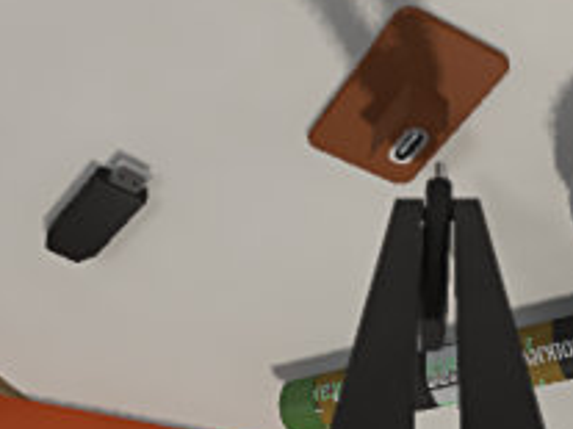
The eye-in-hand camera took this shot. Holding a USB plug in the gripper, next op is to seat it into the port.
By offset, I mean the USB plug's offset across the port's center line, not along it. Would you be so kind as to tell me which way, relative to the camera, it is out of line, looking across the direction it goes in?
Away from the camera
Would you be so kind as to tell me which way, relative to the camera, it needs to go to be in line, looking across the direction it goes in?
Toward the camera
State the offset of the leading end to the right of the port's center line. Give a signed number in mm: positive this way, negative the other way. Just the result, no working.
7.0
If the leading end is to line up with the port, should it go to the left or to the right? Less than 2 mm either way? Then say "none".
left
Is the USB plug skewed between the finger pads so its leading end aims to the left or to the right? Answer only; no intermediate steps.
right
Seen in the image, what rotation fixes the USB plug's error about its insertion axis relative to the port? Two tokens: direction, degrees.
clockwise 32
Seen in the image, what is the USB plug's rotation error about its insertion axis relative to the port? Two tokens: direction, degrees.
anticlockwise 32
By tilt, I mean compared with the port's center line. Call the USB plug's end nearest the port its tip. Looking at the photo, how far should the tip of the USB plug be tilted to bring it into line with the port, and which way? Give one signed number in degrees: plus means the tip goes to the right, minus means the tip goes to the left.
-2°
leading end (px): [440, 174]
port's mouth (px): [408, 146]
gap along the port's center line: 6.3 mm
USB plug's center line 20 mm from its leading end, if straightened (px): [439, 247]
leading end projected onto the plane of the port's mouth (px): [441, 153]
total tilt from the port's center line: 2°
